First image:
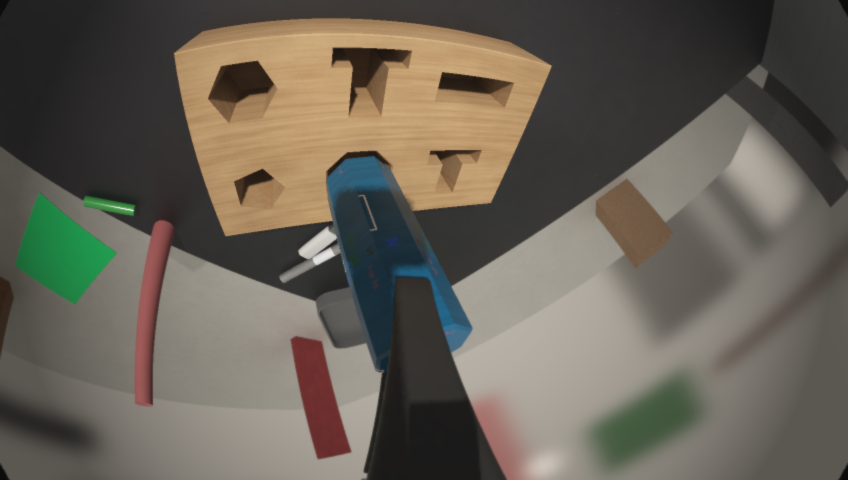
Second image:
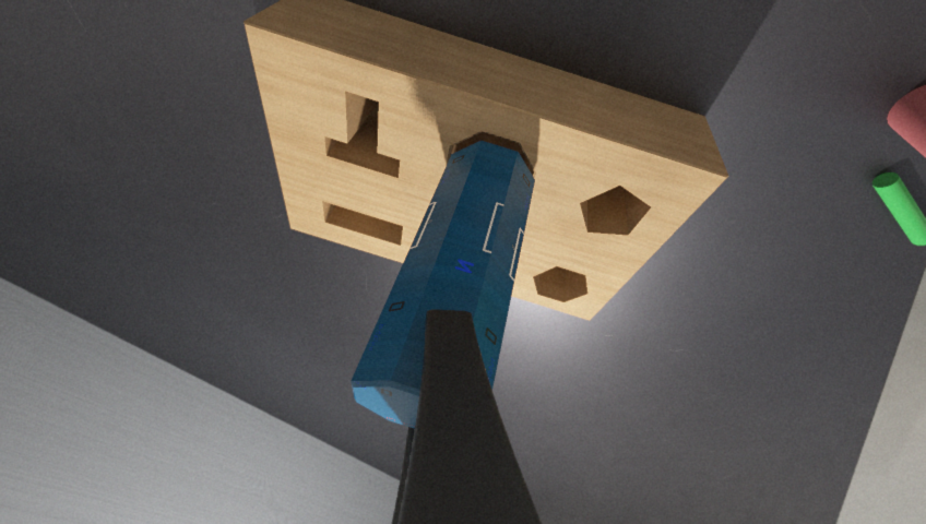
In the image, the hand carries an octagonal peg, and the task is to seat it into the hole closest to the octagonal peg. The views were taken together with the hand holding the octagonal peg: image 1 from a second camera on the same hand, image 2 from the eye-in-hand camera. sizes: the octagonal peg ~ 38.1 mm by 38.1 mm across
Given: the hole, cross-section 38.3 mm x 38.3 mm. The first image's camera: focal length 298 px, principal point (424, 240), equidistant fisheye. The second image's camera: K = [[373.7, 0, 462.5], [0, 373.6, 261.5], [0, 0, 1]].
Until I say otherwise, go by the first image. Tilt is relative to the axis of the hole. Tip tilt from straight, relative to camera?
2.5° away from the camera.

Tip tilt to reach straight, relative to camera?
2.5° toward the camera.

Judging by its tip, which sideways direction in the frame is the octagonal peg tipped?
Left

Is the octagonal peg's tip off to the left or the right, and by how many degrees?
The left, 1.9°

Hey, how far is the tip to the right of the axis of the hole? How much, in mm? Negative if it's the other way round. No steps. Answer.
-1
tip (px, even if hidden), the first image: (358, 183)
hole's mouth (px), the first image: (359, 179)
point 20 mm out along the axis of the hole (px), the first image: (366, 201)
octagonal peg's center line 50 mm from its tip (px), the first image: (381, 246)
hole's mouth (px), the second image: (488, 174)
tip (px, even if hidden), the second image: (489, 179)
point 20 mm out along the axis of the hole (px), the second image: (480, 202)
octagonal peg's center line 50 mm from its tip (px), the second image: (462, 263)
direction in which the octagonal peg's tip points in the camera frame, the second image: [0.24, -0.77, 0.60]
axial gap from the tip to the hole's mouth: 4 mm
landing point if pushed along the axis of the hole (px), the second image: (491, 174)
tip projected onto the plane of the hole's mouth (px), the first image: (357, 180)
